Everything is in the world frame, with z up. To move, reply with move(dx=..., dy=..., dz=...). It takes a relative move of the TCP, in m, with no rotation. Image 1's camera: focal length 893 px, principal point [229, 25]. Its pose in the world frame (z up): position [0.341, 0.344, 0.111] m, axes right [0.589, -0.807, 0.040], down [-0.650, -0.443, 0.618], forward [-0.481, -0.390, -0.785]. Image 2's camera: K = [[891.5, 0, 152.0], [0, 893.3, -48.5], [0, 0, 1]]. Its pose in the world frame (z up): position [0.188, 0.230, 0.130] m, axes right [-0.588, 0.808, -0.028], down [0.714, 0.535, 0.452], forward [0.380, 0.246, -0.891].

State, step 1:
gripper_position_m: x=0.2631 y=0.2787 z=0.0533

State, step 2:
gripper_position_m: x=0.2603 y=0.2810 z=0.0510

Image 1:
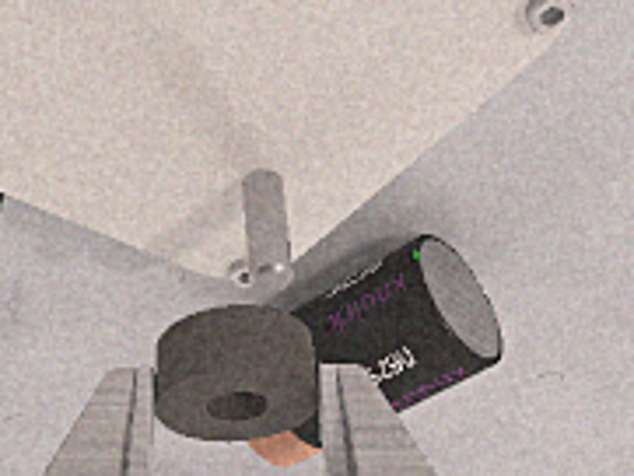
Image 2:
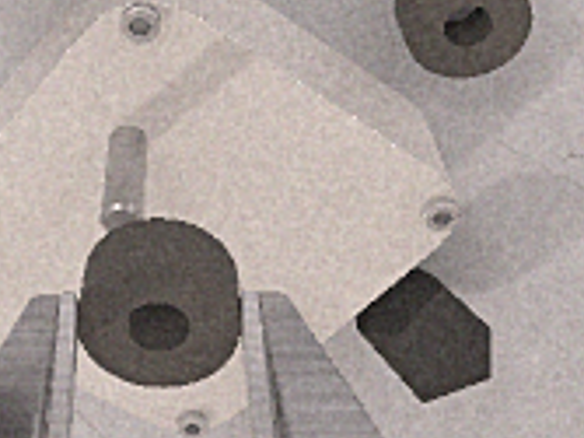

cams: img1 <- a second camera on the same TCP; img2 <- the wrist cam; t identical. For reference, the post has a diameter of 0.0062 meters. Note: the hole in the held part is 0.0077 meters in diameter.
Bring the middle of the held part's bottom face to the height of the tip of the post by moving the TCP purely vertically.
move(dx=0.0000, dy=0.0000, dz=-0.0094)
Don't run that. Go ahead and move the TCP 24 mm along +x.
move(dx=0.0240, dy=0.0000, dz=0.0000)
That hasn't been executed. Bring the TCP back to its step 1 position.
move(dx=0.0028, dy=-0.0023, dz=0.0023)
